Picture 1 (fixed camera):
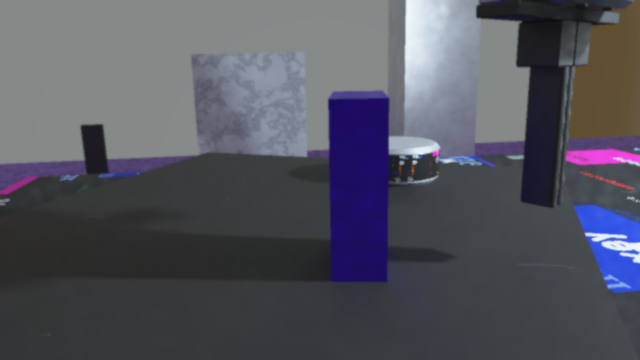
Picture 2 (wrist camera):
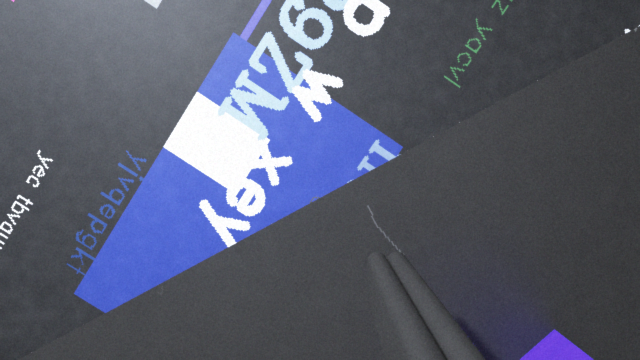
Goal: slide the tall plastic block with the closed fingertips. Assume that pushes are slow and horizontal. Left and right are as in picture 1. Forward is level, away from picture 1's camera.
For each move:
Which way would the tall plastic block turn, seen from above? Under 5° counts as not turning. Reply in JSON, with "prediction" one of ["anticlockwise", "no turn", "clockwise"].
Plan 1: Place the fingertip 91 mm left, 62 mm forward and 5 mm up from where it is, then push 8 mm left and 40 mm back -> {"prediction": "no turn"}
